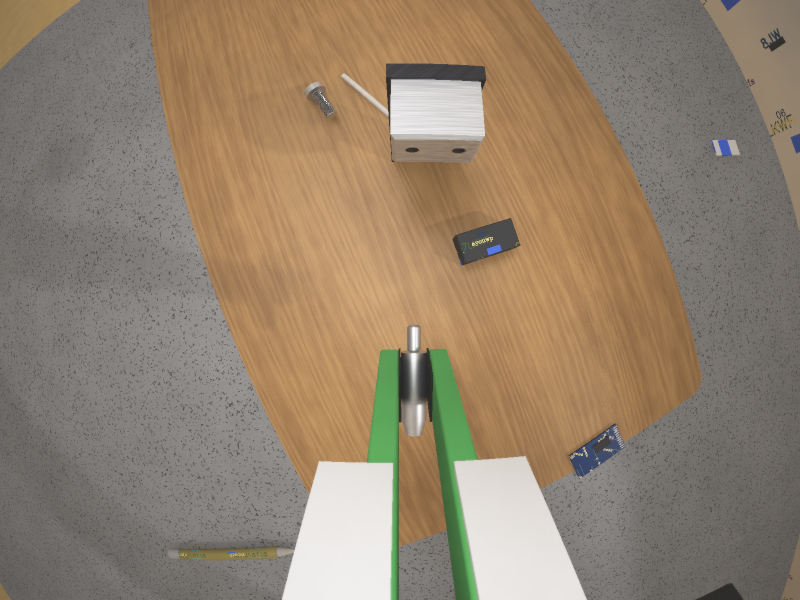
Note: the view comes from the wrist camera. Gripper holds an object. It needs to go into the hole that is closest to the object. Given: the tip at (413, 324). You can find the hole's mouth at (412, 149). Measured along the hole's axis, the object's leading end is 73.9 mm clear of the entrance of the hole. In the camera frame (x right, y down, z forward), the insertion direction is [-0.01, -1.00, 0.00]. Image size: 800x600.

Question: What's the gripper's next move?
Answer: It's lined up and straight, so slide it straight in.
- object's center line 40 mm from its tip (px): (413, 419)
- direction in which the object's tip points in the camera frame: [0.00, -1.00, 0.01]
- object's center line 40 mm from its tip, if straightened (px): (414, 419)
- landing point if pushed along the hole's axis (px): (412, 150)
